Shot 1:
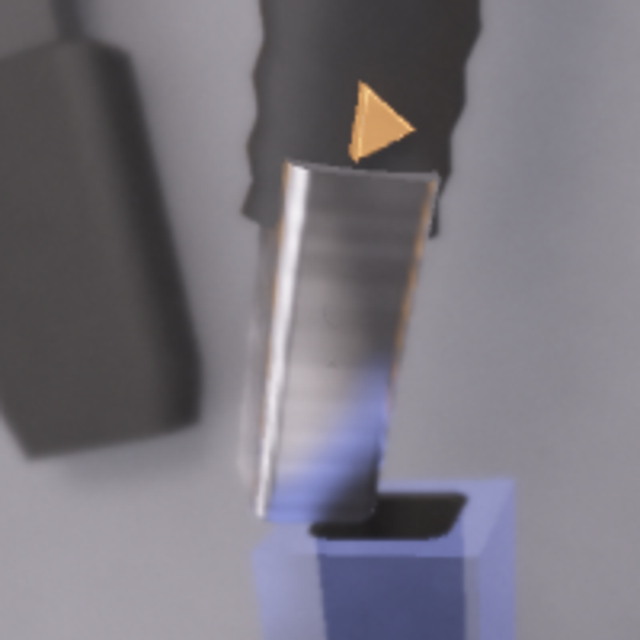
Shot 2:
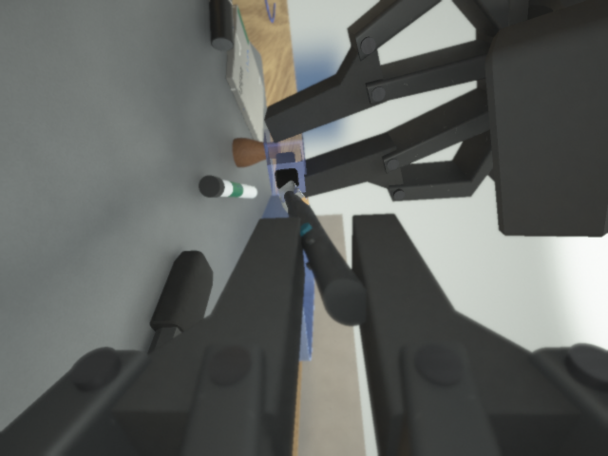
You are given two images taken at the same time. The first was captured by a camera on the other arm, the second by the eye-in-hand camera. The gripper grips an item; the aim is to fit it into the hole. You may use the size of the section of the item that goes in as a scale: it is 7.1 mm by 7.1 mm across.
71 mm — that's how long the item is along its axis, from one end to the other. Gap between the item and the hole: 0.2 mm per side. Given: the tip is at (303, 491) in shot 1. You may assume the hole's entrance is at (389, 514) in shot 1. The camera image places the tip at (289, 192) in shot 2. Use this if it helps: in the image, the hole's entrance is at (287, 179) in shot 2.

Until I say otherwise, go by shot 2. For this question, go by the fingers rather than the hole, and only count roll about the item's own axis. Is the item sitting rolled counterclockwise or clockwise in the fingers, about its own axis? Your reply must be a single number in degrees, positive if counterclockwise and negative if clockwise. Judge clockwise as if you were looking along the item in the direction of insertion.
33
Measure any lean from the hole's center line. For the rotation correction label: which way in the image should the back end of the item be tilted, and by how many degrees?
Left, 6°
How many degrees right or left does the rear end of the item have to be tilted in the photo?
6° left.
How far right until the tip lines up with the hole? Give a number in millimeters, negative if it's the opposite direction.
-0.7
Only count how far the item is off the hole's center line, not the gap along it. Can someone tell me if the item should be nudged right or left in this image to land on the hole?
It should be nudged left.
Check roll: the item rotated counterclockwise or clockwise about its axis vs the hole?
Counterclockwise
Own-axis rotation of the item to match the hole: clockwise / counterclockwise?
Clockwise
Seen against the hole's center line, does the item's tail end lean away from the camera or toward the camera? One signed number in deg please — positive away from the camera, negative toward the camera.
-17
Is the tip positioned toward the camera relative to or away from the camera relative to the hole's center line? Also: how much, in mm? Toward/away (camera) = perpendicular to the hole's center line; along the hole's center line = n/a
Away, 4.9 mm
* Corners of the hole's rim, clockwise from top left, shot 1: (345, 492), (466, 492), (440, 538), (308, 537)
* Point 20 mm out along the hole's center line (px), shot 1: (362, 102)
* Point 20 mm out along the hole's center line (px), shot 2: (288, 210)
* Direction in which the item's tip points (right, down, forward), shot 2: [-0.17, -0.34, 0.92]
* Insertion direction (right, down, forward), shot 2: [-0.07, -0.61, 0.79]
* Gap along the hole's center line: 1.5 mm
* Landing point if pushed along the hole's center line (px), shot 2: (289, 190)
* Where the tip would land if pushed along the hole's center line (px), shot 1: (306, 516)
